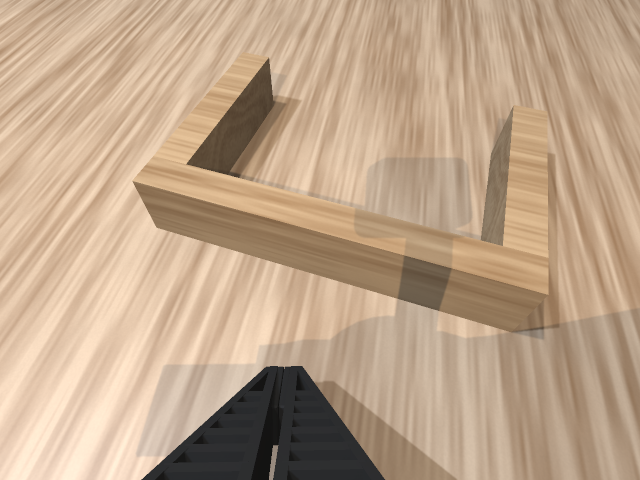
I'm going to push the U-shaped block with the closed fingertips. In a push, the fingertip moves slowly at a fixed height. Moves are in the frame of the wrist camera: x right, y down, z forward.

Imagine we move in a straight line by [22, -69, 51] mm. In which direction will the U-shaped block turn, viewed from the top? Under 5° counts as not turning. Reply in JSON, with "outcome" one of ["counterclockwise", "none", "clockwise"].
{"outcome": "none"}

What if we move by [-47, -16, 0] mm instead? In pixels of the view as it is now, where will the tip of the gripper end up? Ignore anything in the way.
[148, 336]
